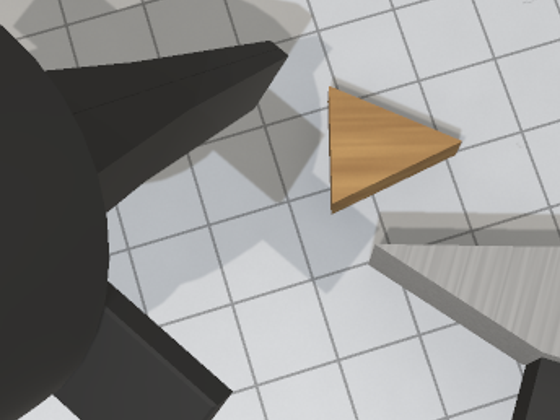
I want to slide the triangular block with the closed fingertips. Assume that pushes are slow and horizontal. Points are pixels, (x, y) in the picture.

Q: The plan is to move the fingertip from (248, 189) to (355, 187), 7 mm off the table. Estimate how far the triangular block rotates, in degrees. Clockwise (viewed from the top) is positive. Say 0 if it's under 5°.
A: -28
